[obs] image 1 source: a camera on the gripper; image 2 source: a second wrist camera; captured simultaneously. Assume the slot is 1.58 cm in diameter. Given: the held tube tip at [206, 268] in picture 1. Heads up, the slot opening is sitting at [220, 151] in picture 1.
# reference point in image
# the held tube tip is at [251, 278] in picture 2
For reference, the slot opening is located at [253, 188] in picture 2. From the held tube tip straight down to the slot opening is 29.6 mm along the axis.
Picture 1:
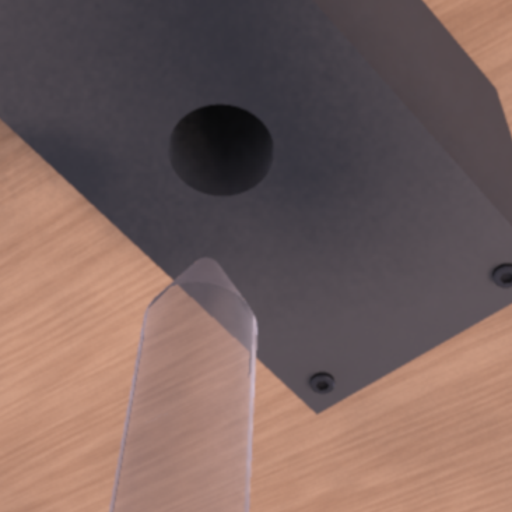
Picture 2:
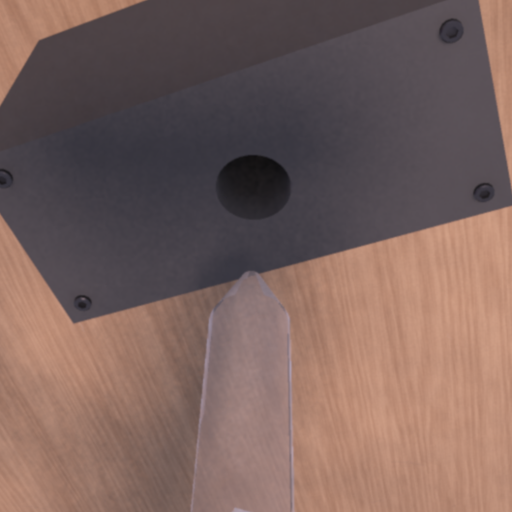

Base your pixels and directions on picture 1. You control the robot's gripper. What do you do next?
It's lined up and straight, so guide it straight in.
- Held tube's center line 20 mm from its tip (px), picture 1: [195, 370]
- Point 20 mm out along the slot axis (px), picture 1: [212, 224]
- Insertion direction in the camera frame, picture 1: [0.11, -0.57, 0.82]
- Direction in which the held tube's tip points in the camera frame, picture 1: [0.11, -0.57, 0.82]
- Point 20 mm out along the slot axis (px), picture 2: [251, 245]
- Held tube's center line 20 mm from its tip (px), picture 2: [248, 356]
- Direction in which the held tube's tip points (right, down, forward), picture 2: [0.03, -0.64, 0.77]
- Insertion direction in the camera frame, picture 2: [0.03, -0.64, 0.77]
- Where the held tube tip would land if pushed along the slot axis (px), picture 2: [254, 189]
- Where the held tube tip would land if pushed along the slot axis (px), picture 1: [219, 153]
